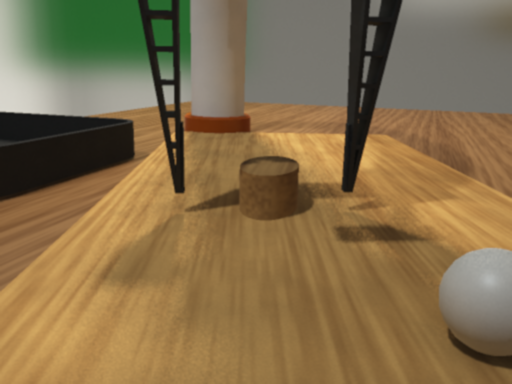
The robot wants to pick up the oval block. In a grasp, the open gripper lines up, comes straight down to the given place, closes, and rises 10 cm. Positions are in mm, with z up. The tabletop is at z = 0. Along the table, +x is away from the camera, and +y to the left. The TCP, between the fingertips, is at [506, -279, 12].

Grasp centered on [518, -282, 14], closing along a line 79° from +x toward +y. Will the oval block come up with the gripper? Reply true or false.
true
